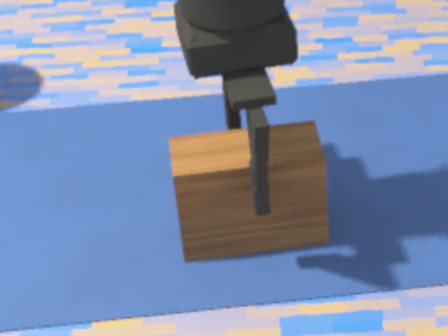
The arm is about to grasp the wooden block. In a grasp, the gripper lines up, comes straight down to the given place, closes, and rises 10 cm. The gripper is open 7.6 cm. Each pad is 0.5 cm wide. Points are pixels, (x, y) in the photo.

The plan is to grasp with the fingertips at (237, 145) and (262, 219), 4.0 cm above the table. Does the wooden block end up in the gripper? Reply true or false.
true
